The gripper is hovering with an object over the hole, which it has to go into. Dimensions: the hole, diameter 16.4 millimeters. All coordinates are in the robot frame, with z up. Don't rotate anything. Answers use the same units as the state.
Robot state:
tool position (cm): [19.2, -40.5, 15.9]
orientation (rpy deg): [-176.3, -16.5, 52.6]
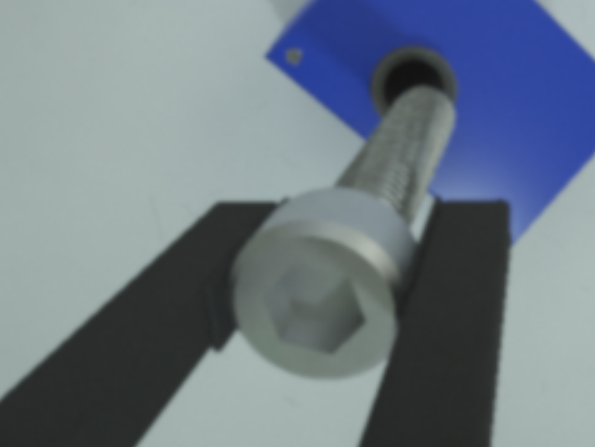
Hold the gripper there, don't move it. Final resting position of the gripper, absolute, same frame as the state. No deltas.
[19.2, -40.5, 15.9]
